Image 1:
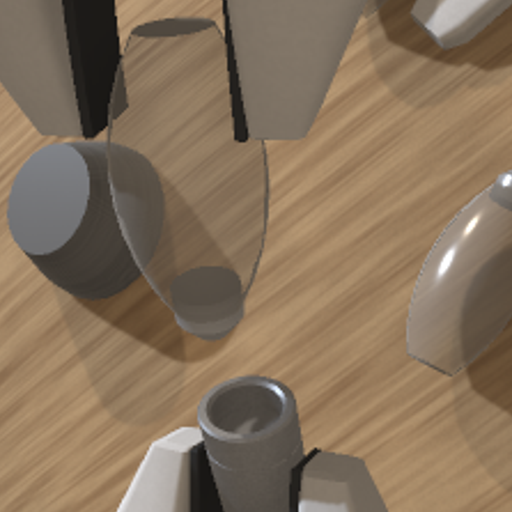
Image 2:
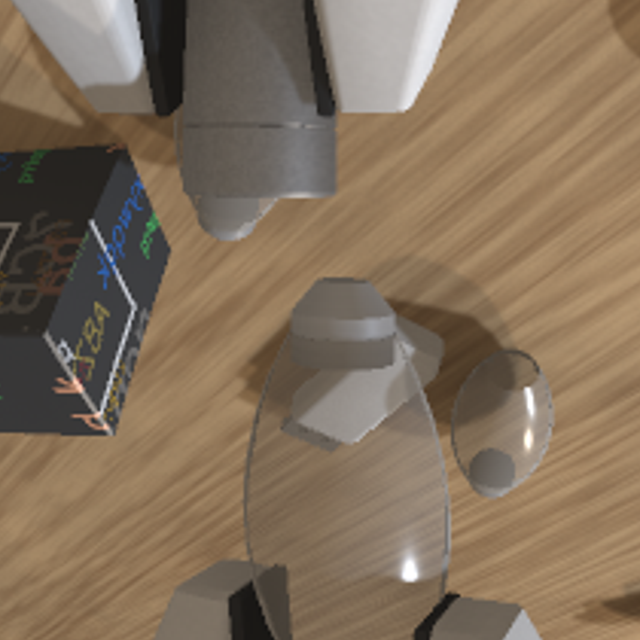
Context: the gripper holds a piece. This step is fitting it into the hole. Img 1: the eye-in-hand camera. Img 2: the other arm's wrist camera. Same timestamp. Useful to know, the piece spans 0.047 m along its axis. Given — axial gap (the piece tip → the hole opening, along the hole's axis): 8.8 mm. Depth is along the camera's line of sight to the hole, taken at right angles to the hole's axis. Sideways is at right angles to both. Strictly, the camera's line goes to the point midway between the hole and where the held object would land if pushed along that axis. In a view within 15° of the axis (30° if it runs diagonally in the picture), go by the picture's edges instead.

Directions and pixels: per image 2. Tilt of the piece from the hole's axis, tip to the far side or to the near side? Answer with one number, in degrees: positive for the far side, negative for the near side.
+0.1

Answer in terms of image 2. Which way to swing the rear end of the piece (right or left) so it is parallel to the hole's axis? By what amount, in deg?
1.6 degrees right

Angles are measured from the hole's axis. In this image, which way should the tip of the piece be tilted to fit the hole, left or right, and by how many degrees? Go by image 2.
Left, 1.6 degrees

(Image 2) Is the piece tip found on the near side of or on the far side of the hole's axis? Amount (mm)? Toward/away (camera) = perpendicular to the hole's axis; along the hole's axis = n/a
3.7 mm to the far side

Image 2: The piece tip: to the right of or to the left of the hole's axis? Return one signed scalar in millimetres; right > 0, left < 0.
+8.5

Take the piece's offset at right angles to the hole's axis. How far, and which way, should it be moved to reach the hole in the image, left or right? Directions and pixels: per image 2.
8.5 mm left
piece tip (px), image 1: (213, 330)
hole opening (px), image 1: (245, 405)
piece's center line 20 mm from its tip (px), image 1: (194, 216)
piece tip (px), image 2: (343, 280)
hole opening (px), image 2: (259, 195)
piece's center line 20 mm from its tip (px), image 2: (345, 466)
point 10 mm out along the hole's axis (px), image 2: (260, 296)
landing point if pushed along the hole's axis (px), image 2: (342, 195)
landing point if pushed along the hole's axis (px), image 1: (222, 373)

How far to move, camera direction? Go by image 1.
8.9 mm toward the camera.

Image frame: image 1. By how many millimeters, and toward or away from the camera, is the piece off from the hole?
8.9 mm away from the camera.
